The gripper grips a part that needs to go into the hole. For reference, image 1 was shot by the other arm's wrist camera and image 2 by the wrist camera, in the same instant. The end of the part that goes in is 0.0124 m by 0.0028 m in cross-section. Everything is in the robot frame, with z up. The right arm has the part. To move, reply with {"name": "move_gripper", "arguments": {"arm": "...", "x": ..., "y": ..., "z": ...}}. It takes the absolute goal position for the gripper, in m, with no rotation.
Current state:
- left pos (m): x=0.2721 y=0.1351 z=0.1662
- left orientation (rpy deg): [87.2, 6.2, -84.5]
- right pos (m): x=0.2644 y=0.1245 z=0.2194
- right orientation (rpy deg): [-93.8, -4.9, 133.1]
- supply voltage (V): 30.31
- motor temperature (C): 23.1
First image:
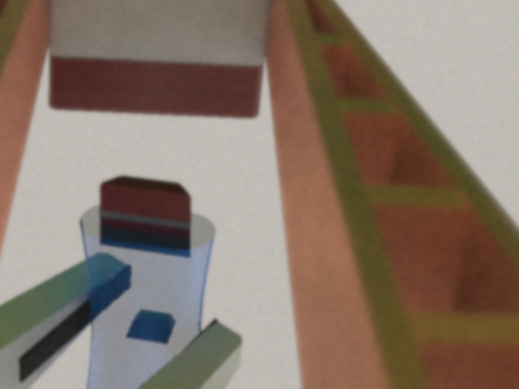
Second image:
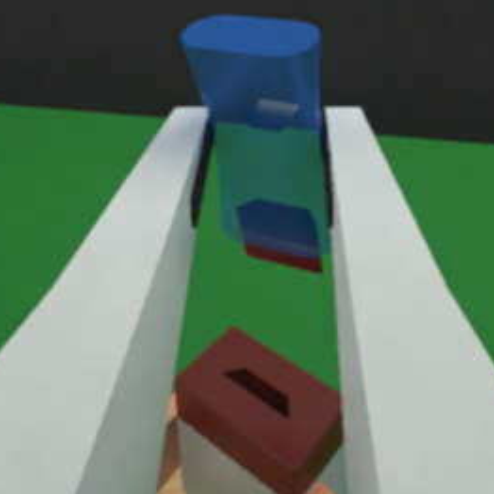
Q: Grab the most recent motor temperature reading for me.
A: 23.1 C

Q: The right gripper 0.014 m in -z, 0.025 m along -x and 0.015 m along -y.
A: {"name": "move_gripper", "arguments": {"arm": "right", "x": 0.2394, "y": 0.1095, "z": 0.2054}}
